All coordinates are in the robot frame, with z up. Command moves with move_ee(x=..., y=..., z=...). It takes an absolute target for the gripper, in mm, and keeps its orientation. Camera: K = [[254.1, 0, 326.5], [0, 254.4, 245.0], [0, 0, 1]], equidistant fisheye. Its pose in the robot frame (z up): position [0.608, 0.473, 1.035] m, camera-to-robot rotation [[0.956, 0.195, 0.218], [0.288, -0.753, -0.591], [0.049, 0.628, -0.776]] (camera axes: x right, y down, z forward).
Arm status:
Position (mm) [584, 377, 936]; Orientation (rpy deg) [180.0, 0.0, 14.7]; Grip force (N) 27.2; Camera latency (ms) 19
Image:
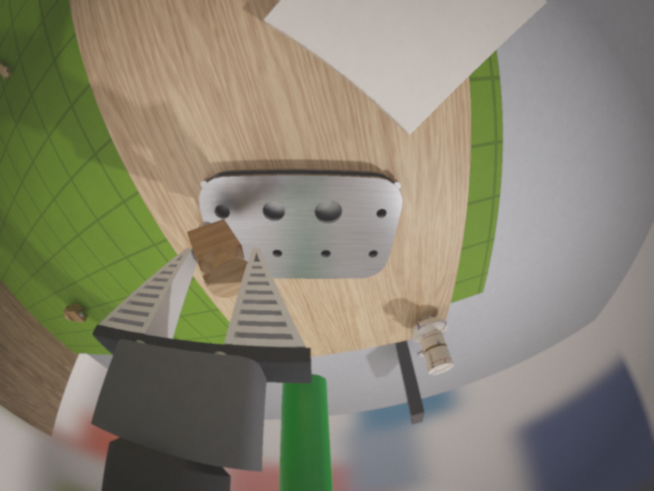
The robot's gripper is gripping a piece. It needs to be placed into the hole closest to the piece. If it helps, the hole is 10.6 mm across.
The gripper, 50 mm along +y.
move_ee(x=584, y=427, z=936)
